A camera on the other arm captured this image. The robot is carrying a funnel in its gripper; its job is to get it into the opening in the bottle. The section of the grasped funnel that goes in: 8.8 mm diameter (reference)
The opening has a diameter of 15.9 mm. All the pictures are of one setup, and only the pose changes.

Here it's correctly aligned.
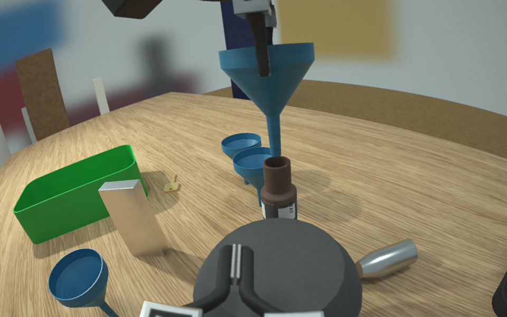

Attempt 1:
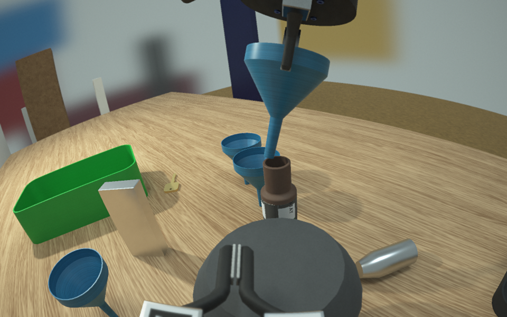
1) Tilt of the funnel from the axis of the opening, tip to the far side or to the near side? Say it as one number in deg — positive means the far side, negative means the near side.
-12
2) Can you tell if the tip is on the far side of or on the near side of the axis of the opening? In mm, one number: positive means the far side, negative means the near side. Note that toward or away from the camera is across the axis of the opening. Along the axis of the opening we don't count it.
+3
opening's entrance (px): (276, 161)
